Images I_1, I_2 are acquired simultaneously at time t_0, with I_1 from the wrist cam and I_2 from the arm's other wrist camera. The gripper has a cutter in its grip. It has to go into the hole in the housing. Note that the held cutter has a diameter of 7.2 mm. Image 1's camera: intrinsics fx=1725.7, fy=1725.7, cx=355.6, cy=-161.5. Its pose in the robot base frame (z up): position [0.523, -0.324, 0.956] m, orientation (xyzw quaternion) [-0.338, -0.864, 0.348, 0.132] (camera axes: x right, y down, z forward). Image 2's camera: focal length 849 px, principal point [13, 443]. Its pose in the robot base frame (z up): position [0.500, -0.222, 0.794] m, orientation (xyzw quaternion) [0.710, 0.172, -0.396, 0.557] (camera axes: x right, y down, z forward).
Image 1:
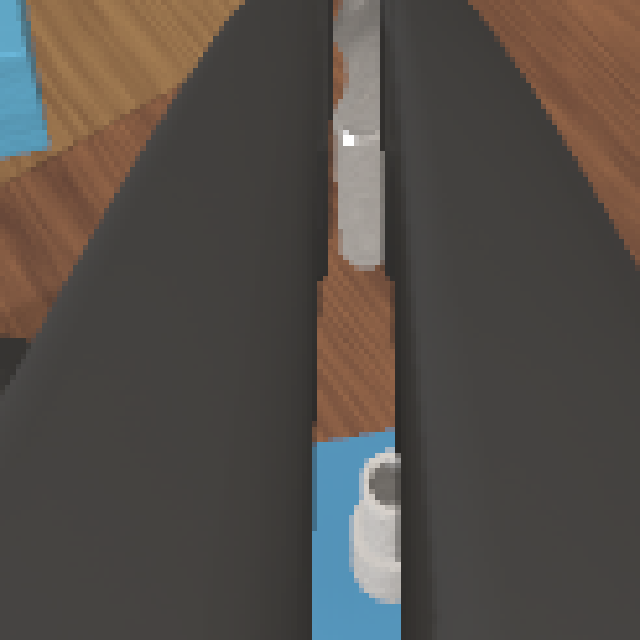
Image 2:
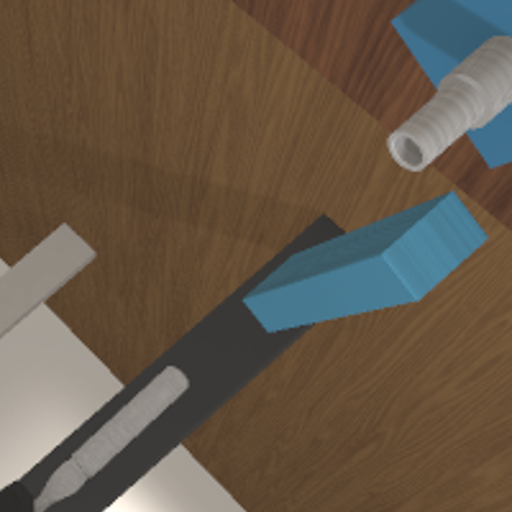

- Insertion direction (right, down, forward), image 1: [0.01, 0.69, 0.72]
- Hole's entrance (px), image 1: [394, 482]
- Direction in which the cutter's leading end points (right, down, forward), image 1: [0.02, 0.66, 0.75]
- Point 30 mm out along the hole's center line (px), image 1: [395, 404]
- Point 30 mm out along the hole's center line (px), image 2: [320, 227]
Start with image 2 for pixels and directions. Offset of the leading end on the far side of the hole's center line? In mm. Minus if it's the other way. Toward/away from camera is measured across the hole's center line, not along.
+1.1
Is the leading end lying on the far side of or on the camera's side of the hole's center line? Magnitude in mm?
1.1 mm to the far side
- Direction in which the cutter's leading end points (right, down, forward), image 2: [0.74, -0.67, 0.10]
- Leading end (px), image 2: [180, 375]
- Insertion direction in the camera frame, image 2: [0.75, -0.65, 0.07]
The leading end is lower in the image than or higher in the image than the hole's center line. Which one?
Lower
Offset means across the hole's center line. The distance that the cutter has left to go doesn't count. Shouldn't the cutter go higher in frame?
Yes
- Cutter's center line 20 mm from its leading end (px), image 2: [121, 429]
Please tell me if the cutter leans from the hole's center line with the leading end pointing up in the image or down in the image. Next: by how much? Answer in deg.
1° up
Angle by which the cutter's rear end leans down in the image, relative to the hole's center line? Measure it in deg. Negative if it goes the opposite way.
+1
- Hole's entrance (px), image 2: [407, 151]
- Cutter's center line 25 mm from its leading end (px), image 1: [362, 154]
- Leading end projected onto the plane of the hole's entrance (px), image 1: [367, 487]
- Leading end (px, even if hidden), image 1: [365, 247]
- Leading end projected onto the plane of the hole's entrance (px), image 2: [417, 166]
